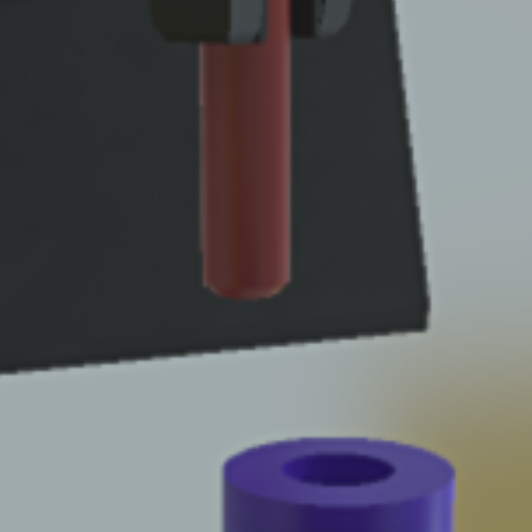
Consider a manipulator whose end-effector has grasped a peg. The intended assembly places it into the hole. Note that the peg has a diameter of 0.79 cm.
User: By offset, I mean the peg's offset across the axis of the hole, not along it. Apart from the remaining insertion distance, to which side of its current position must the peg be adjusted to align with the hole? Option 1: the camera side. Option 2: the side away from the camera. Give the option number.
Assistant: 1

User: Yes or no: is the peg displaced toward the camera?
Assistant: No

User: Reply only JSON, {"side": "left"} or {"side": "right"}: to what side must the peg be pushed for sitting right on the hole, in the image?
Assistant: {"side": "right"}
